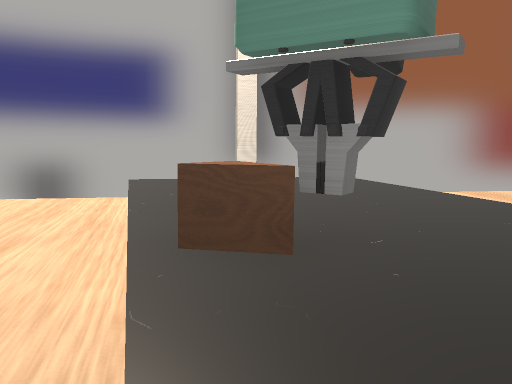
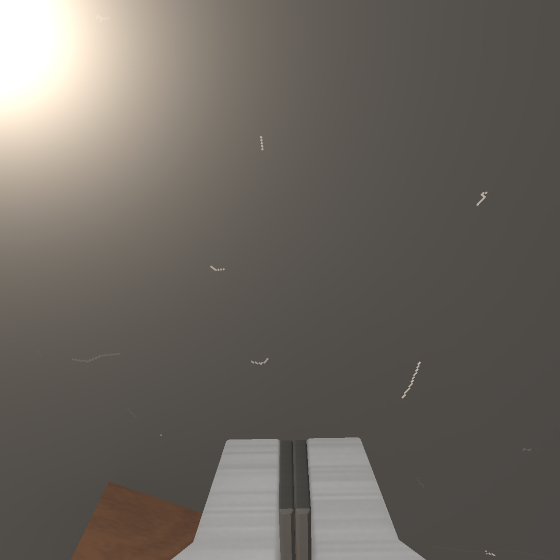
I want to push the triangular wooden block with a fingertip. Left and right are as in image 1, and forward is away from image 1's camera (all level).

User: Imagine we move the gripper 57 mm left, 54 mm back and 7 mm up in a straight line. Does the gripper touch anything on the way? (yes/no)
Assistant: yes
